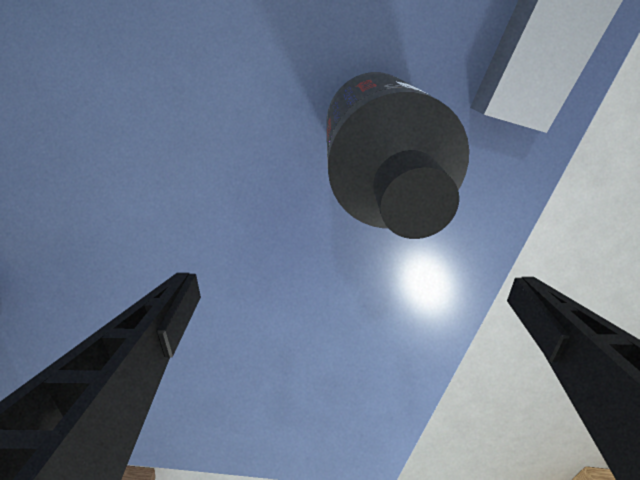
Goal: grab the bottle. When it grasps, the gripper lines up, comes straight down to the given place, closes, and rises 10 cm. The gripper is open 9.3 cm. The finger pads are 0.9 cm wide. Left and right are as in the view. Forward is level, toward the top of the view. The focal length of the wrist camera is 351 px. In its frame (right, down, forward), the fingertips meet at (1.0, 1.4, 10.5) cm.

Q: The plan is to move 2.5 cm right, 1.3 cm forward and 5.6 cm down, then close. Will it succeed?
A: Yes

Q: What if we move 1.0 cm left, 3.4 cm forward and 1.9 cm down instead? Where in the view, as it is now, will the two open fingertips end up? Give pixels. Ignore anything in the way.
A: (167, 155) and (477, 159)

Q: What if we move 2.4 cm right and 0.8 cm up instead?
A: (276, 303) and (610, 307)
